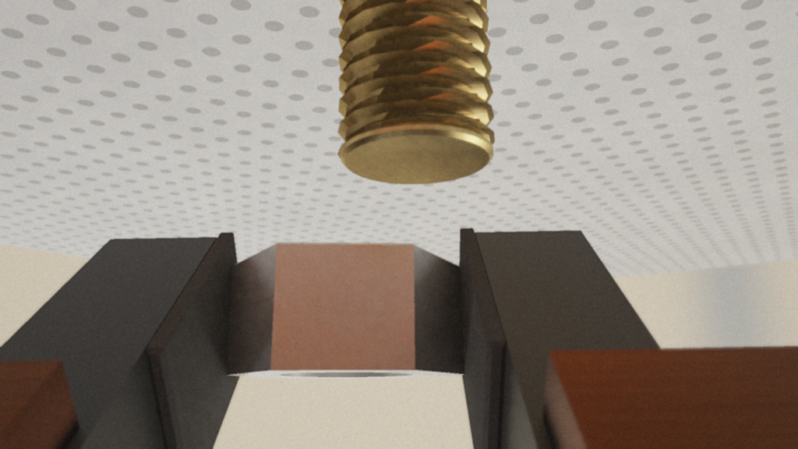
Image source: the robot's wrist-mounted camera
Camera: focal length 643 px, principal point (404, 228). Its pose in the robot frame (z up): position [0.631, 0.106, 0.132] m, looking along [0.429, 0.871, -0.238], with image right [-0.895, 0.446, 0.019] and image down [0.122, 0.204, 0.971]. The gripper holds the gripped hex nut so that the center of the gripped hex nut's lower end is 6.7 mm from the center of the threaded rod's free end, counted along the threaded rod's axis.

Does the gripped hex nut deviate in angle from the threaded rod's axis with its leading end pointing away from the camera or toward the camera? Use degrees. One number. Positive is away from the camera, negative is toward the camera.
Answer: 1

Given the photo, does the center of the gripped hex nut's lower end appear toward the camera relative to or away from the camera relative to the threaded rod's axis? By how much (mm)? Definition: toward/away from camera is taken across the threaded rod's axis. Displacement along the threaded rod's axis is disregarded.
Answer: away, 20.0 mm

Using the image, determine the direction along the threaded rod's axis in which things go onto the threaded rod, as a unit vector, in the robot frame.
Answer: [0.00, 0.00, -1.00]

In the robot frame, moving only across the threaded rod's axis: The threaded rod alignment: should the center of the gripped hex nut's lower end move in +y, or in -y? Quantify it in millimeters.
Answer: -y, 13.8 mm

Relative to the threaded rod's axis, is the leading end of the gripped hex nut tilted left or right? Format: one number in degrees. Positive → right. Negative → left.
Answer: 1

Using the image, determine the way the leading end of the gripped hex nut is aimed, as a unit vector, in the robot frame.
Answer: [0.00, 0.02, -1.00]

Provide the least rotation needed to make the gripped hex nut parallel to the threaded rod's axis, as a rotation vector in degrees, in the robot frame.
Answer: [-1, 0, 0]

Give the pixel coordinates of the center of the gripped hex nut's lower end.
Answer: (348, 265)

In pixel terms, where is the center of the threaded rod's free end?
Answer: (416, 162)

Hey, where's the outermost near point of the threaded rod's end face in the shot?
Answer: (421, 135)

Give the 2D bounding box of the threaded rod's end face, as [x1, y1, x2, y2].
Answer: [345, 135, 489, 184]

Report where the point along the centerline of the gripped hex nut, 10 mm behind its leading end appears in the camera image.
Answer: (347, 345)

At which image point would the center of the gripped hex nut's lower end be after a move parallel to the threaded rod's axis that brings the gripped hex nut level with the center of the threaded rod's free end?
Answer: (348, 214)

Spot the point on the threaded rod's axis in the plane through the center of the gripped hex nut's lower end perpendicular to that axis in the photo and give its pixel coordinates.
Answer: (418, 227)
